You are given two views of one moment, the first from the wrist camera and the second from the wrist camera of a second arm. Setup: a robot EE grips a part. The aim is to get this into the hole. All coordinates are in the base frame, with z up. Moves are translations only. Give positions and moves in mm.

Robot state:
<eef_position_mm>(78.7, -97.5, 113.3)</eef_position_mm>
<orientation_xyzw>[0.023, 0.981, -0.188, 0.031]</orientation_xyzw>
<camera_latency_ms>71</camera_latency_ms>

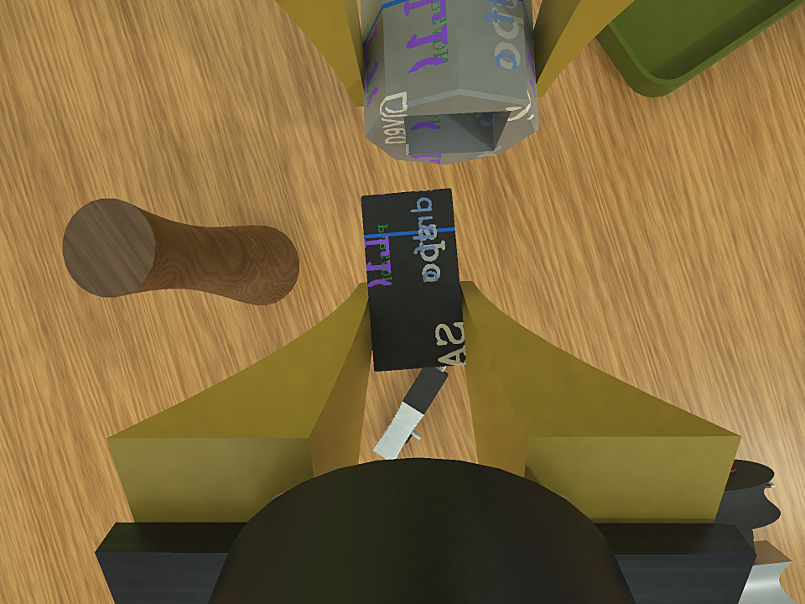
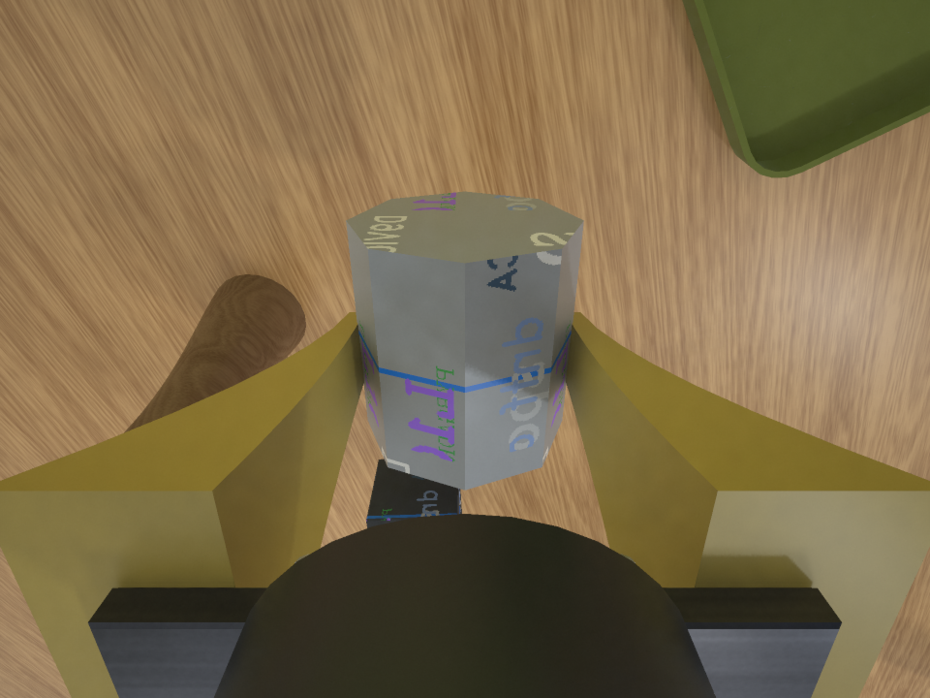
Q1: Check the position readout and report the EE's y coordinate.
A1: -97.5 mm
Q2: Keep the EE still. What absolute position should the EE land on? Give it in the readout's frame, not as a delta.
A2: (78.7, -97.5, 113.3)
